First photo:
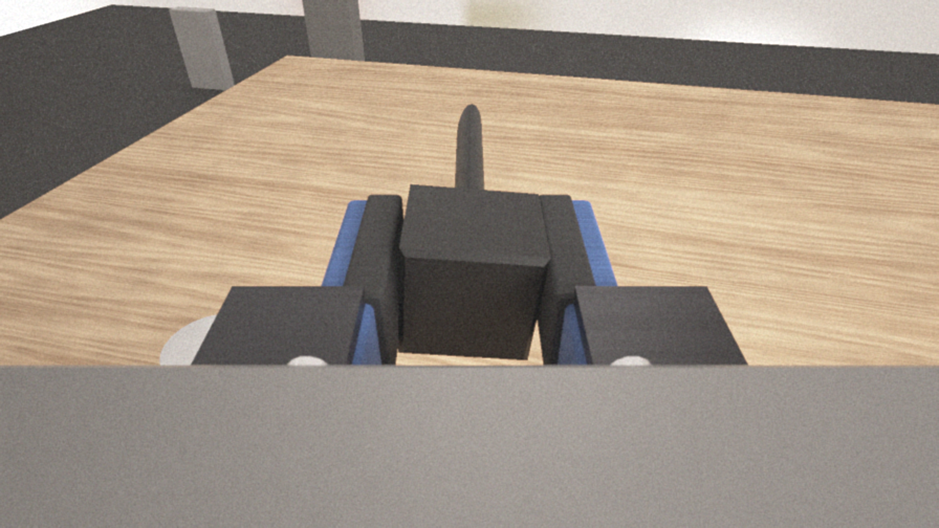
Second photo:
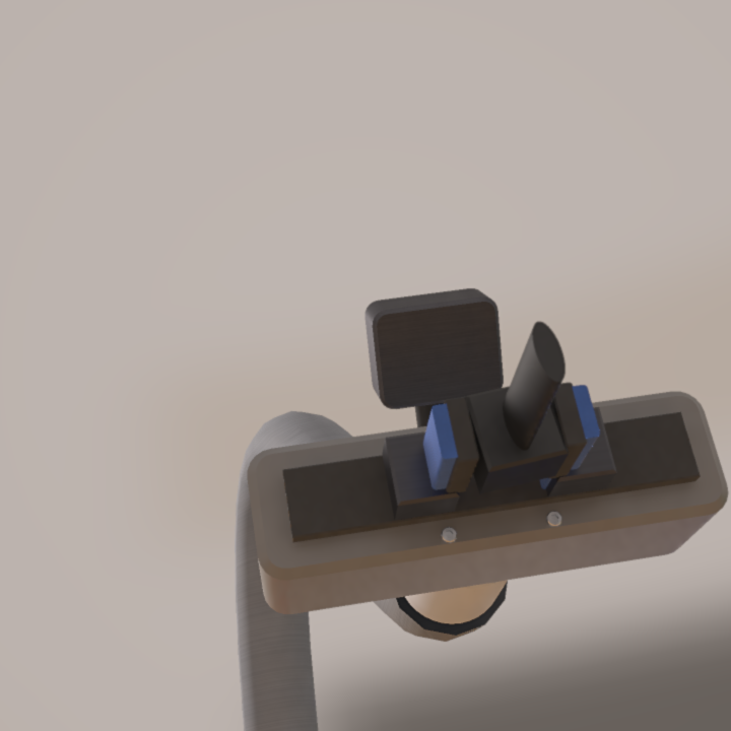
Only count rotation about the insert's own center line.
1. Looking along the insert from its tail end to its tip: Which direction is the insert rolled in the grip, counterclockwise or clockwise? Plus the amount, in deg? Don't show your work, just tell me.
Clockwise, 5°
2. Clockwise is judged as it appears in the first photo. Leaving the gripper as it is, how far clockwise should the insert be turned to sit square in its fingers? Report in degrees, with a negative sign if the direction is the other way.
-5
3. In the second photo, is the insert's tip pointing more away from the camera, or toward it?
Toward
